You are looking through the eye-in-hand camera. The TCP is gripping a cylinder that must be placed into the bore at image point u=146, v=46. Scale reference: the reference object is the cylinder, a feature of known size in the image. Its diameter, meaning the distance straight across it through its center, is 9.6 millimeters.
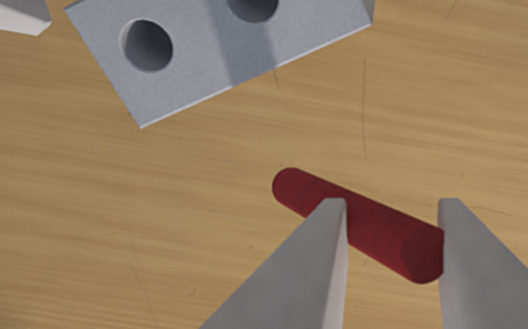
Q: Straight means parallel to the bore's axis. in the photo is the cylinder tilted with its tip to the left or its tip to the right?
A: left

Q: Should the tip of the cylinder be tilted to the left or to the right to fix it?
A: The tip should be tilted to the right.

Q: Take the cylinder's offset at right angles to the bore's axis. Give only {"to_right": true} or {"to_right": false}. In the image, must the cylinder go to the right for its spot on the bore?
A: {"to_right": false}

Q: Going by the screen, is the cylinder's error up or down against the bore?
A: The error is down on the screen.

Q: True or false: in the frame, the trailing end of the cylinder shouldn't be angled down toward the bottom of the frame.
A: False

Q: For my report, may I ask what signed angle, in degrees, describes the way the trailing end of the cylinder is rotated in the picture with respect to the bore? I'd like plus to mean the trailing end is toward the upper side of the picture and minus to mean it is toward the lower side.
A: +12°
